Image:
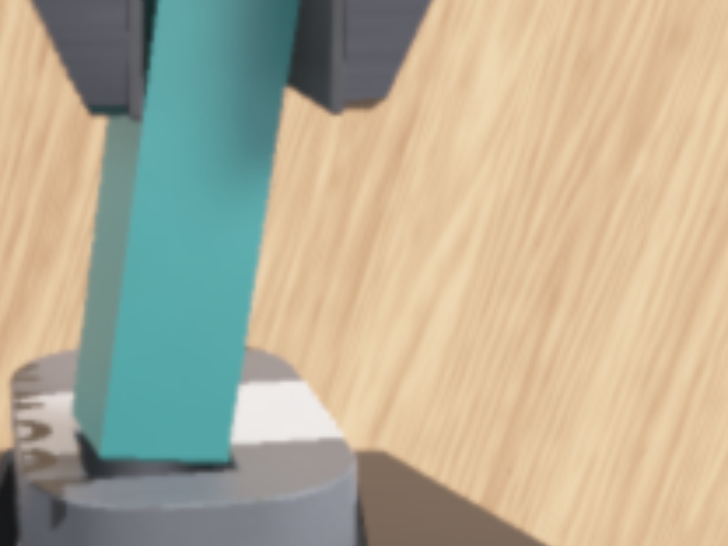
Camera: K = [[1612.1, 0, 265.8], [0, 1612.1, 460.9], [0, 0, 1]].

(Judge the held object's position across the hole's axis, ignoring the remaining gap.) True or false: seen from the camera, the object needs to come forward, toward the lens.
False
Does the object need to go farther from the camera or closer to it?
Farther from the camera, by 1 mm.
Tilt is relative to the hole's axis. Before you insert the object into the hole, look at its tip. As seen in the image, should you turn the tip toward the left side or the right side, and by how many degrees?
The right side, 9 degrees
